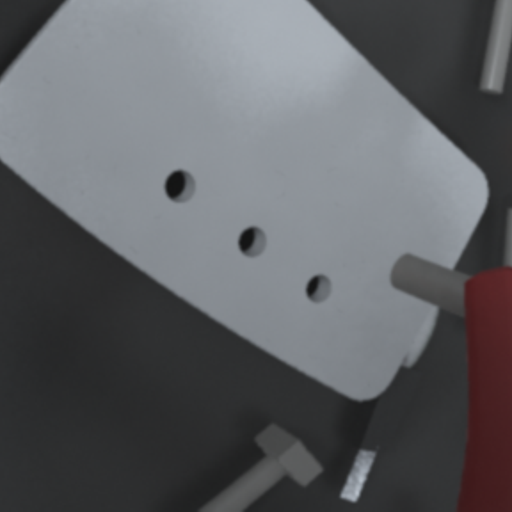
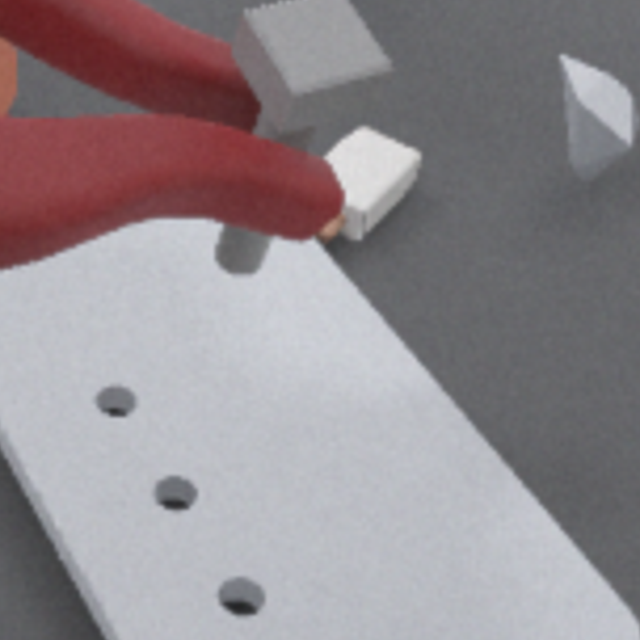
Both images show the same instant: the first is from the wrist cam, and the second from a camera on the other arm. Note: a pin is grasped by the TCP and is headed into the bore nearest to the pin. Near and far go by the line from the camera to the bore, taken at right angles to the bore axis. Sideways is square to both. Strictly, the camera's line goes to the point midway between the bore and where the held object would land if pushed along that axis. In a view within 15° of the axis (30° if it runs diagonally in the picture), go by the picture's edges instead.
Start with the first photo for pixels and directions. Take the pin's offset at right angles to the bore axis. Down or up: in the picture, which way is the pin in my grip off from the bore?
up
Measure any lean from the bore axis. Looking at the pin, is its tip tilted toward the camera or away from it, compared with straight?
toward
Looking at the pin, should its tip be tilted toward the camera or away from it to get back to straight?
away
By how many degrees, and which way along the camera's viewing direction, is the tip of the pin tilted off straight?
13.9° toward the camera
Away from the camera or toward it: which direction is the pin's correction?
Toward the camera.
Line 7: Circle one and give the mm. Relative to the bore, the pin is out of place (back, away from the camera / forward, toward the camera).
Back, away from the camera, 1.8 mm
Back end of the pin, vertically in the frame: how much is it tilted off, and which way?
4.6°, down
